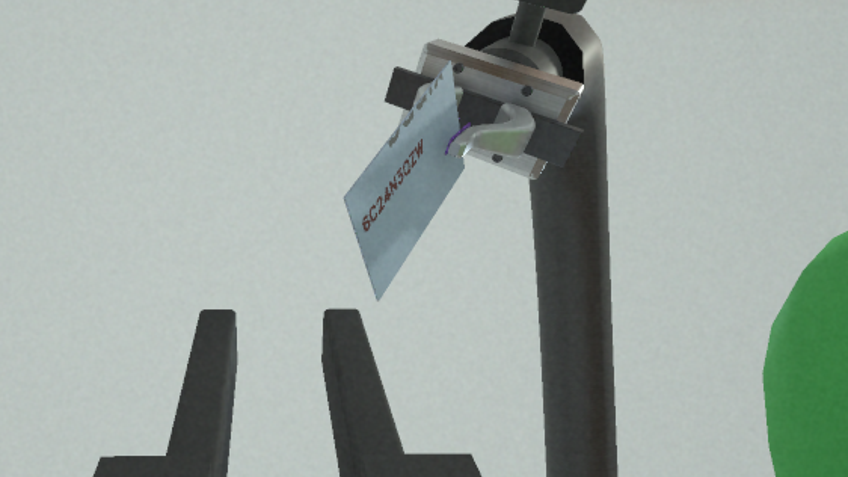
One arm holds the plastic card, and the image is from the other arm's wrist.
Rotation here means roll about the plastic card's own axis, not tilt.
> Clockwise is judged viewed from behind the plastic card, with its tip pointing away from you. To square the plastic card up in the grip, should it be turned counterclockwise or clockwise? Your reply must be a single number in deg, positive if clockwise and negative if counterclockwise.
-20
